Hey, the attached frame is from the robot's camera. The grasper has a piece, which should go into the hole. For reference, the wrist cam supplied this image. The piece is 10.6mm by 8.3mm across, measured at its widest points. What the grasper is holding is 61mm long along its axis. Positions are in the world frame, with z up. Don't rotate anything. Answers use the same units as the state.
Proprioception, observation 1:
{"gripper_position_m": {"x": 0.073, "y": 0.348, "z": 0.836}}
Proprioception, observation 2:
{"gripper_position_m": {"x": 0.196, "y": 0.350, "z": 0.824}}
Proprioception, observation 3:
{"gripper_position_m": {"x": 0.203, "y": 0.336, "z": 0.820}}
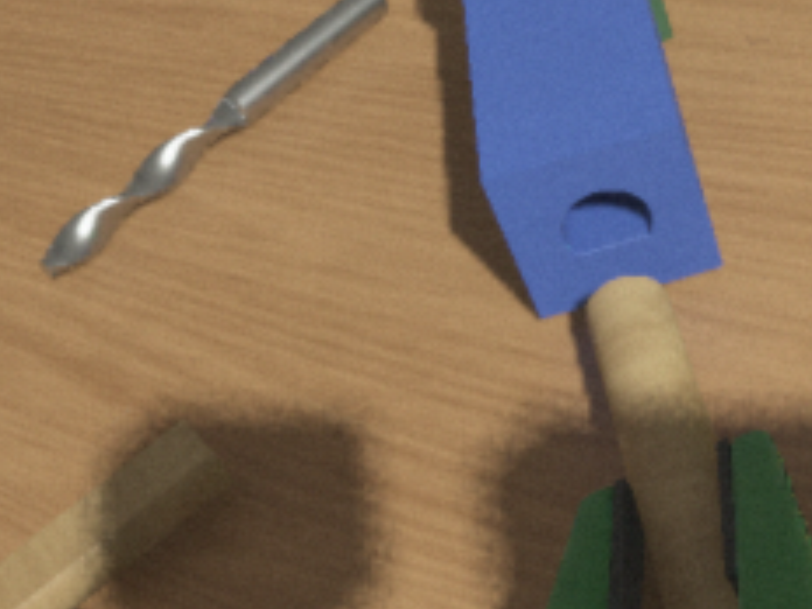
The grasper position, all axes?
{"x": 0.203, "y": 0.336, "z": 0.820}
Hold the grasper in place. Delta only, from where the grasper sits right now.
{"x": 0.000, "y": 0.000, "z": 0.000}
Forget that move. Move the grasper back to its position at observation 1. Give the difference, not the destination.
{"x": -0.130, "y": 0.012, "z": 0.016}
